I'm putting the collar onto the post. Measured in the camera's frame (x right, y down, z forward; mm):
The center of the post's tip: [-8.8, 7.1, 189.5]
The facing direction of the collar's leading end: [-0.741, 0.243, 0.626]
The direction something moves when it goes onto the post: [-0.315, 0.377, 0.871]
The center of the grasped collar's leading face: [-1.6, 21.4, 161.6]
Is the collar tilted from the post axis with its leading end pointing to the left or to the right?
left
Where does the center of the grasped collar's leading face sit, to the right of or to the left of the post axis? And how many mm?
0.5 mm right
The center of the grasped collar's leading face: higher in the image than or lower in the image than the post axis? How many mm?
24.2 mm lower
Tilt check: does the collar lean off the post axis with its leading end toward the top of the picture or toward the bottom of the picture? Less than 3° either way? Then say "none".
none
